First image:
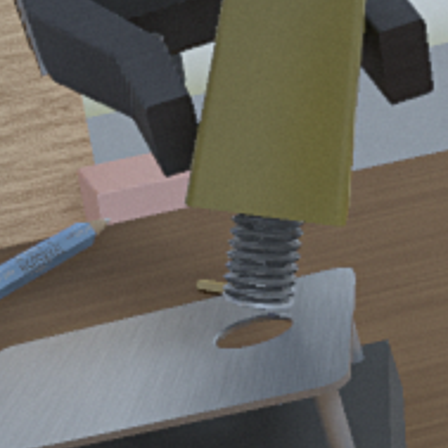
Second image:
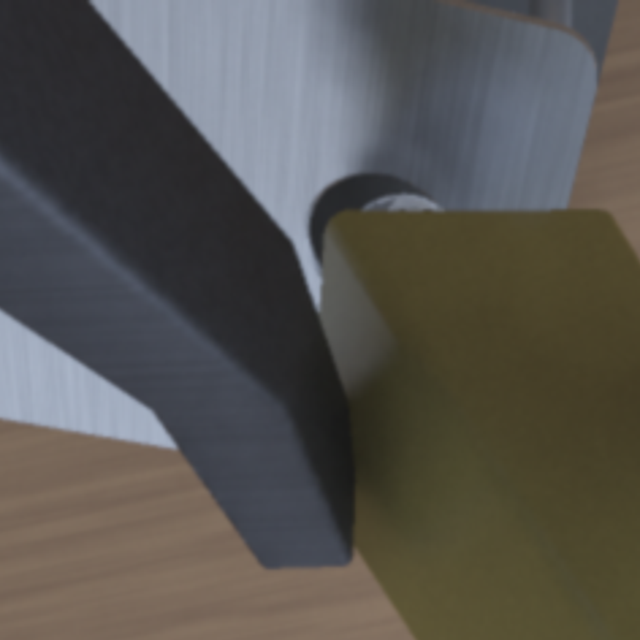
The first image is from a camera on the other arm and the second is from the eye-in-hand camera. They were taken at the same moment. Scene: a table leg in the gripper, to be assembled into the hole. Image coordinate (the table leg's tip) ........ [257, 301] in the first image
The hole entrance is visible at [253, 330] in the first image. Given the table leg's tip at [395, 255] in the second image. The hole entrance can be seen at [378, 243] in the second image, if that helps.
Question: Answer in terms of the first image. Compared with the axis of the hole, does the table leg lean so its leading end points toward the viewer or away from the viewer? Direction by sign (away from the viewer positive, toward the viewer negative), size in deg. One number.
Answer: -2.6
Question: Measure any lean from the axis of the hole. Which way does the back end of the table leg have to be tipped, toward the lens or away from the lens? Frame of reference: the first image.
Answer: Toward the lens
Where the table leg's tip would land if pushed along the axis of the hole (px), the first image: [264, 324]
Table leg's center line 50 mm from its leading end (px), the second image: [556, 508]
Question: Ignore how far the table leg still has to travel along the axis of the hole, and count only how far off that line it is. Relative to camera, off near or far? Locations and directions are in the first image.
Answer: Far
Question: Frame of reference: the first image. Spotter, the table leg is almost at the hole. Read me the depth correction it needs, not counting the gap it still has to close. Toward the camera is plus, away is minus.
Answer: +2 mm
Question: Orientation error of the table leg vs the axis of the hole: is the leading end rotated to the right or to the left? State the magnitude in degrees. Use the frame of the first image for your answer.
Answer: Left, 23.4°
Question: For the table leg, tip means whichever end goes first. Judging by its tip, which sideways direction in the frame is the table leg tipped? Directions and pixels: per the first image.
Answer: Left
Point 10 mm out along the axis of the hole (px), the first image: [240, 288]
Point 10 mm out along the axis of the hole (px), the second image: [371, 291]
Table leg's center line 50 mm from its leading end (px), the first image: [288, 68]
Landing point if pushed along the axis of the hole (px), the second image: [398, 229]
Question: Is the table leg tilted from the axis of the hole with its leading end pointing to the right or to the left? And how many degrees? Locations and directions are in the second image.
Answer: Left, 22.5°
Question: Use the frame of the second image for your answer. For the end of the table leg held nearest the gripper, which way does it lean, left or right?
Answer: right
